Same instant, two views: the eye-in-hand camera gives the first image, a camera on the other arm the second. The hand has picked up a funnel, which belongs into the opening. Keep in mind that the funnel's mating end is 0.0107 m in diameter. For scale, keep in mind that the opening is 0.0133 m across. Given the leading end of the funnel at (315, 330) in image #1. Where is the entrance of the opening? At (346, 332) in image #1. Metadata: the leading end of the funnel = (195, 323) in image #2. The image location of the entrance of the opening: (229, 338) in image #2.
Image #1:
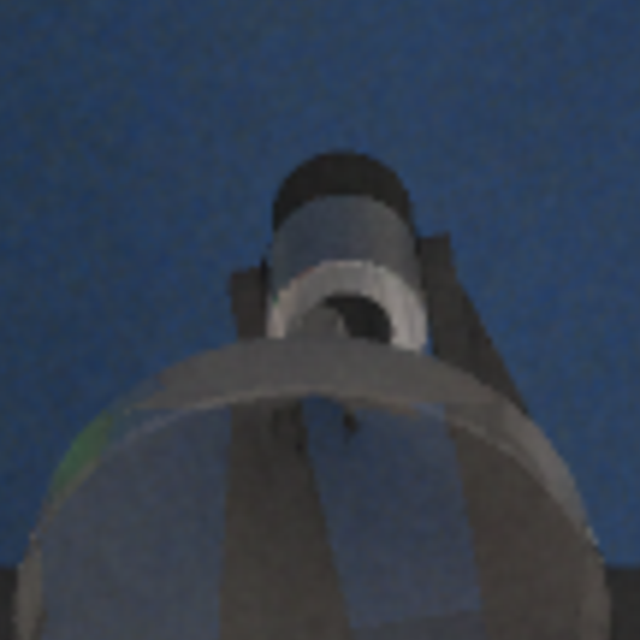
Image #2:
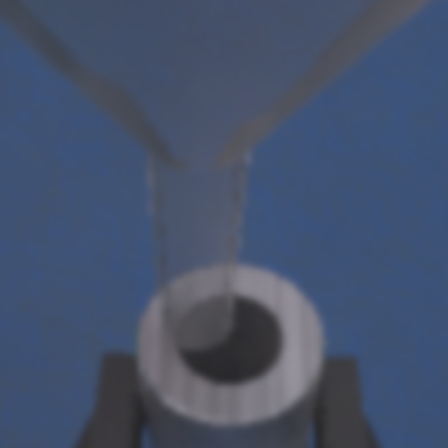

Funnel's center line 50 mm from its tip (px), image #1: (313, 523)
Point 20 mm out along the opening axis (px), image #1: (349, 415)
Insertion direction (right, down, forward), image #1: [-0.01, -0.65, 0.76]
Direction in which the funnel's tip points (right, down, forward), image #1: [-0.01, -0.54, 0.84]
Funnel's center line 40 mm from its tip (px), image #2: (199, 43)
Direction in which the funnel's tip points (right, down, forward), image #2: [-0.05, 0.66, 0.75]
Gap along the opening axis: 0.7 mm
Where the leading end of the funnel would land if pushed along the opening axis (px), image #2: (195, 326)
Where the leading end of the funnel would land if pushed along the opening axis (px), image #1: (315, 327)
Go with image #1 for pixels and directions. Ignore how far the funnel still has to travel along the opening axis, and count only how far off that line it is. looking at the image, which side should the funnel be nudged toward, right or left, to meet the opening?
right
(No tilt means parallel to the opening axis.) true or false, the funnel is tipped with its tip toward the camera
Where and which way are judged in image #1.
false
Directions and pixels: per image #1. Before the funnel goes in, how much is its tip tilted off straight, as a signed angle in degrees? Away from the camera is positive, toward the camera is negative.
+8°
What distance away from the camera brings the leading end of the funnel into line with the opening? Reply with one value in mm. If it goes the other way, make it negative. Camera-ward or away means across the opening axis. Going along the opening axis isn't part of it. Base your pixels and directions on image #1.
0.9
